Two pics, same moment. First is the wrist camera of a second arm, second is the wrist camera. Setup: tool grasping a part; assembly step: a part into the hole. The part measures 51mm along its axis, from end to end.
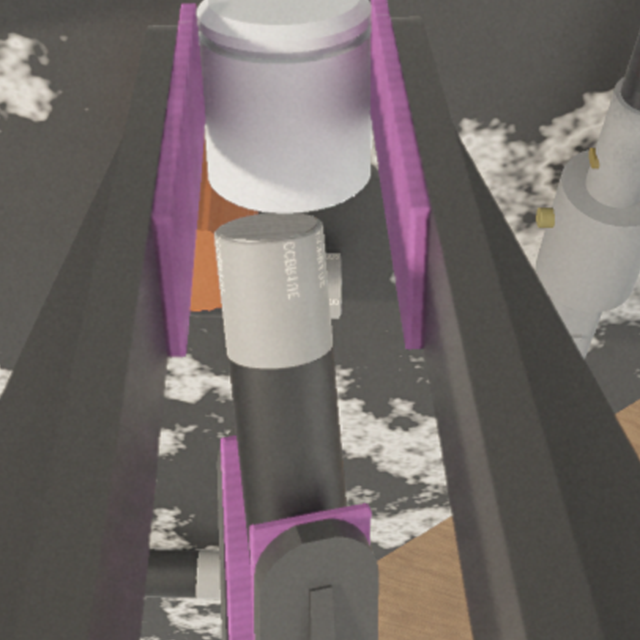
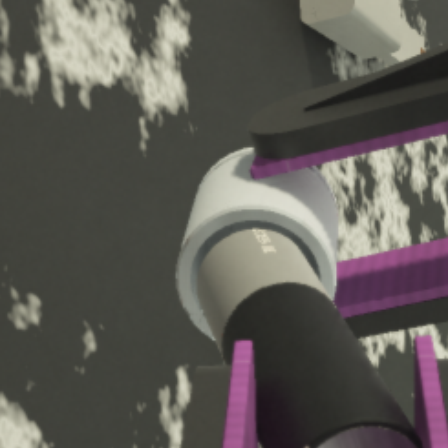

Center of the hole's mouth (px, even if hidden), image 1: (289, 173)
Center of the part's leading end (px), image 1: (268, 225)
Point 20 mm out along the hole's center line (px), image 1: (294, 300)
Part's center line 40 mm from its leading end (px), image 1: (295, 501)
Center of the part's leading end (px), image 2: (252, 282)
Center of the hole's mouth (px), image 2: (255, 282)
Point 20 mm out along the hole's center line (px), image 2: (244, 352)
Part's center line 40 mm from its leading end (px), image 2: (334, 436)
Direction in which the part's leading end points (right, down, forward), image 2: [-0.24, -0.53, 0.81]
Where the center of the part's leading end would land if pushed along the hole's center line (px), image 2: (256, 259)
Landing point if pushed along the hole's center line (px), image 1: (266, 177)
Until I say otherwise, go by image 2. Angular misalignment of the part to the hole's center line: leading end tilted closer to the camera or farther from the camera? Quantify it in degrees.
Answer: Farther, 4°
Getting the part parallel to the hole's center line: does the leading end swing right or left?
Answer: Right
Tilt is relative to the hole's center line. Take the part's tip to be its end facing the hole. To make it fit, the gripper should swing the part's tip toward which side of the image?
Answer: Right
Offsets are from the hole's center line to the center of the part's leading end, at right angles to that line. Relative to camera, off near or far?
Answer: Near
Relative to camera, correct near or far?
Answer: Far
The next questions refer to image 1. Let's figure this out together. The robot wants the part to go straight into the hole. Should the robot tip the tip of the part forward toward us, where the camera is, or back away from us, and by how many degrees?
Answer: Forward toward us, 15 degrees.
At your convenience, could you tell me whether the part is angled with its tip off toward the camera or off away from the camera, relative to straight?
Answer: Away
